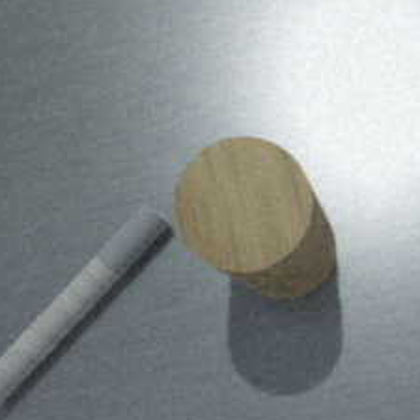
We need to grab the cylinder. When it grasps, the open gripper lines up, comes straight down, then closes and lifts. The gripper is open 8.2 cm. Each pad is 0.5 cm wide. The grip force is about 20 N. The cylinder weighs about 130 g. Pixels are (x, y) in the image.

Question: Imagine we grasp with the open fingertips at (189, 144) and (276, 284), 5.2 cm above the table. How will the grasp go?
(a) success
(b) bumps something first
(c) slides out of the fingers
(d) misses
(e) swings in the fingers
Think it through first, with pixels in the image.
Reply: Way in: clear.
The fingers overlap it by 2.3 cm from their tips.
Width at the pads: 5.9 cm
Once gripped, the pads press on it about 10° from head-on.
Weight: about 130 g
Center of mass: (265, 228), 0.9 cm horizontally from the middle of where it's gripped
The pads can hold that.
Answer: a
